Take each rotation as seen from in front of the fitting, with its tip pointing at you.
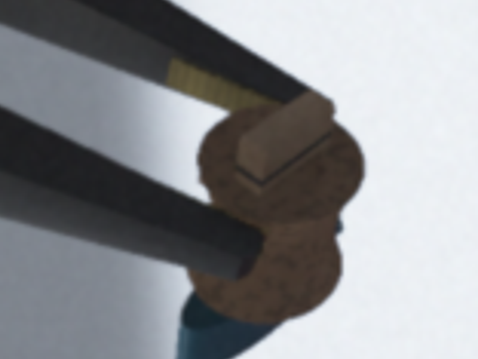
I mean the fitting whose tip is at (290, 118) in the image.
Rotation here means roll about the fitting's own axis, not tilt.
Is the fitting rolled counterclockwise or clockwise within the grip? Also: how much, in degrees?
Clockwise, 19.1 deg
